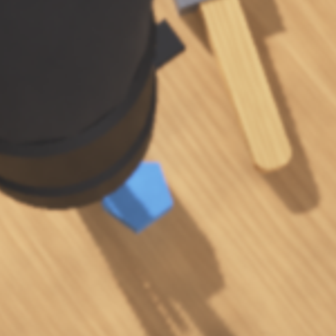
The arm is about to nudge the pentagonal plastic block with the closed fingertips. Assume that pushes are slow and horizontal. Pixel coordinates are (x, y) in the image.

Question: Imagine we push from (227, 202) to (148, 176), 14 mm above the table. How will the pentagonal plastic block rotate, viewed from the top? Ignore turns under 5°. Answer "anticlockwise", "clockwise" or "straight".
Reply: anticlockwise

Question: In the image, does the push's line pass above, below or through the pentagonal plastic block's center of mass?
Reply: Above it

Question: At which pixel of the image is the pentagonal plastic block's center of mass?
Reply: (137, 195)

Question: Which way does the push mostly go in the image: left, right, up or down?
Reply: left
